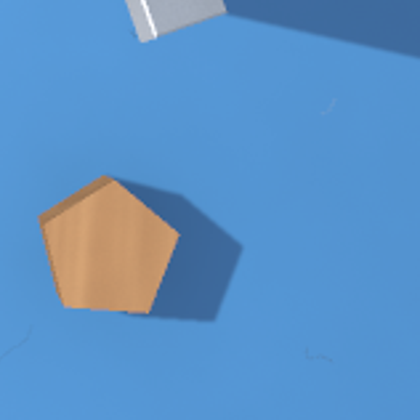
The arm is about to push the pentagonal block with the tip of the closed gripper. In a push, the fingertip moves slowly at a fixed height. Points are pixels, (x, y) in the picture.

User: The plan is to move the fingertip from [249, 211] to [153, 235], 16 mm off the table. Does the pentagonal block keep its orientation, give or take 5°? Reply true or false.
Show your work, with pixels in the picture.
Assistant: In the picture, it goes mostly left.
The center of mass is at [104, 246].
The push's line passes through the center of mass.
Pushing left, through the center of mass, slides it with almost no turn.
Answer: true
